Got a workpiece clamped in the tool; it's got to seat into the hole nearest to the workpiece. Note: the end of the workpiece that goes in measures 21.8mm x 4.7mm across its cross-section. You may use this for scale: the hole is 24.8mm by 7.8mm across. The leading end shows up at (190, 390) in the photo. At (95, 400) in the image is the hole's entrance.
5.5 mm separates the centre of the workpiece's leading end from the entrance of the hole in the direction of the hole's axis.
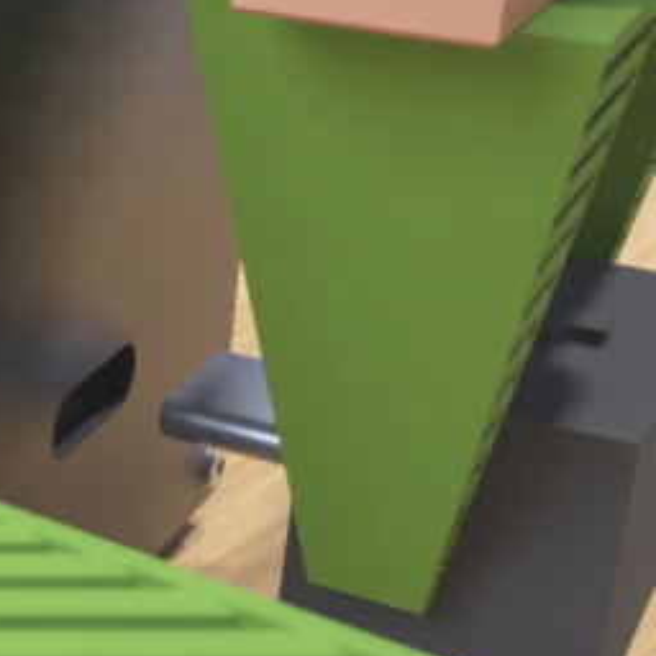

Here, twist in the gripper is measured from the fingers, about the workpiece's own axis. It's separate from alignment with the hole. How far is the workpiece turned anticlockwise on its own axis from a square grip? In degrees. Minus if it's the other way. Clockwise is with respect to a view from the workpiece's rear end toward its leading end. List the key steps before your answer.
Across its leading end, its midline runs from (188, 408) to (192, 372)
Square in the fingers, that would run from (188, 408) to (192, 372)
So it's rolled about 0°
=> 0
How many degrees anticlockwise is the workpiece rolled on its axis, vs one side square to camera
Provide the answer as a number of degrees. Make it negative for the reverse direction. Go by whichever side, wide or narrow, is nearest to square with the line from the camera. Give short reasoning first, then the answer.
Across its leading end, its midline runs from (188, 408) to (192, 372)
Square to the camera, that would run from (185, 409) to (194, 371)
So it's rolled about 22° anticlockwise
=> 22
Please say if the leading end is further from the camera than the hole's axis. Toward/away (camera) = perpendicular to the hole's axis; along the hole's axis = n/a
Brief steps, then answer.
Leading end at (190, 390), hole at (95, 400)
Gap along the axis ≈ 5.5 mm
Pushed straight in, it lands at (142, 380)
Its miss has a component of 41.6 px further from the camera
Scale that way ≈ 2.72 px/mm
Offset = 41.6 / 2.72 = 15.3 mm
=> Yes
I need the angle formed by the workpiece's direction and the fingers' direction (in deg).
90°
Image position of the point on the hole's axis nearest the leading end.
(145, 412)
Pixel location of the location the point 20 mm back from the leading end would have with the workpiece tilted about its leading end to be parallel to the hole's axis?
(373, 432)
